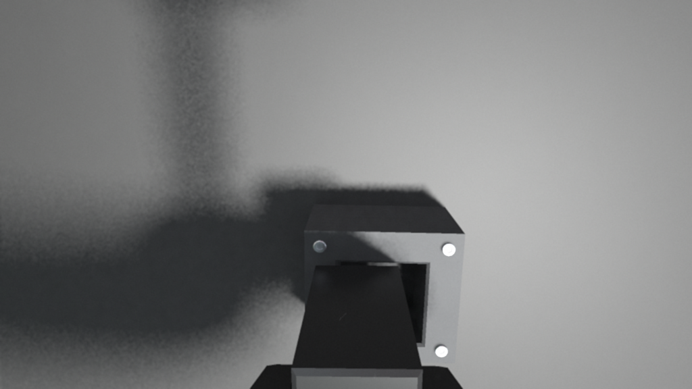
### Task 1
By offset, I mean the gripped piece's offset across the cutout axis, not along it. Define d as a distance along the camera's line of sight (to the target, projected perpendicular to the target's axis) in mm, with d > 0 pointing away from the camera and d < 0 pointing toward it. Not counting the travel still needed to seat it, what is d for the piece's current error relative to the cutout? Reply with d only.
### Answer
-2.3

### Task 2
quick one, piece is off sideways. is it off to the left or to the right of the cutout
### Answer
to the left

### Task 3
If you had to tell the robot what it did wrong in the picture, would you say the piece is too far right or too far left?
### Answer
I'd say it's too far left.
